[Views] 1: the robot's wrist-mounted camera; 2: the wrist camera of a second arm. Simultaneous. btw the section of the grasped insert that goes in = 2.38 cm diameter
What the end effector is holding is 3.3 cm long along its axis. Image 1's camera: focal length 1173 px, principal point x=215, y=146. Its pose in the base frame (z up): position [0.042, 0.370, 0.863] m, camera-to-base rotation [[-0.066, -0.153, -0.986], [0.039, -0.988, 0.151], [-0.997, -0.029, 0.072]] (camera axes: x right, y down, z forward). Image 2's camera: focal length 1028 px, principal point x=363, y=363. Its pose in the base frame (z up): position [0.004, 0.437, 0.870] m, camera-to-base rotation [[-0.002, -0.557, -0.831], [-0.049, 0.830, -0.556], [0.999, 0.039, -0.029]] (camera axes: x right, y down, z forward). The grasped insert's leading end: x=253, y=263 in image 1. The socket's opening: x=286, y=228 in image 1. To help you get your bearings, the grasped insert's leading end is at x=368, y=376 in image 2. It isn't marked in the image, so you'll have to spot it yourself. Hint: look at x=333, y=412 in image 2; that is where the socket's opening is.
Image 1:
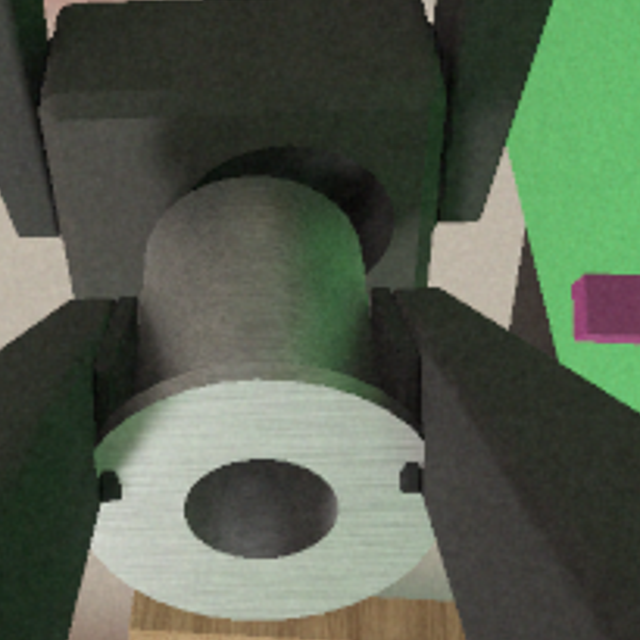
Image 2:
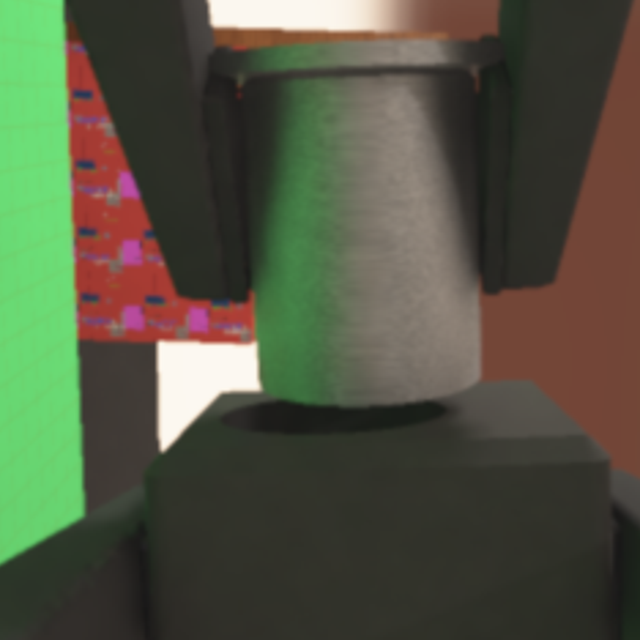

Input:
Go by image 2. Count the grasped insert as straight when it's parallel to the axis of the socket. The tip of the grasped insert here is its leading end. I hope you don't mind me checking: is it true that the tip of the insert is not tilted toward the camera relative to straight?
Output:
Yes

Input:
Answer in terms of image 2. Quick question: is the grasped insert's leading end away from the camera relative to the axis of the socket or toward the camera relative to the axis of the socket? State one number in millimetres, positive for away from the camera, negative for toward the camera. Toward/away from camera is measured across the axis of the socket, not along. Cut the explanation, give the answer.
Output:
2

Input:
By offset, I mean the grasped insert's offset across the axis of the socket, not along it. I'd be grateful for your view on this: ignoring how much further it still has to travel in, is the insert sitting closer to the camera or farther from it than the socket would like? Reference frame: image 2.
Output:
farther
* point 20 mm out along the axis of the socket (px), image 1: x=295, y=370
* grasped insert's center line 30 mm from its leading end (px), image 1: x=260, y=481
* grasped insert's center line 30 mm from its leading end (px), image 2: x=358, y=87
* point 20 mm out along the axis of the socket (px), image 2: x=326, y=221
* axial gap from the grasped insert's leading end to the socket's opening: 3 mm
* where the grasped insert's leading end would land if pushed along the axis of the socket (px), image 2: x=370, y=408
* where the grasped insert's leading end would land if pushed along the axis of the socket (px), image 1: x=252, y=241
